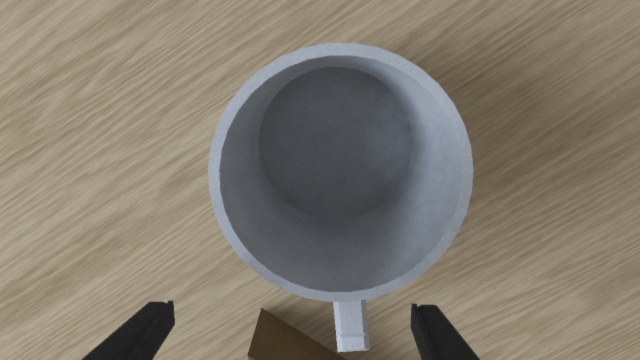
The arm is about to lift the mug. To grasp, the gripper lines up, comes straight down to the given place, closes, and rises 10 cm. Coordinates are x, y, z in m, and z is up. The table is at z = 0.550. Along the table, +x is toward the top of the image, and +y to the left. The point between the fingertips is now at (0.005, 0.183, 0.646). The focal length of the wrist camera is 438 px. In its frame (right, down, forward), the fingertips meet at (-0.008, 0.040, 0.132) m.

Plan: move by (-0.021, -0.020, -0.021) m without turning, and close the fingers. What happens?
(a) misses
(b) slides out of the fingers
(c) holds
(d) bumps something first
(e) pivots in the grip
a

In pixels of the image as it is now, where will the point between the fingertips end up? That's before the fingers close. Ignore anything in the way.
(353, 337)
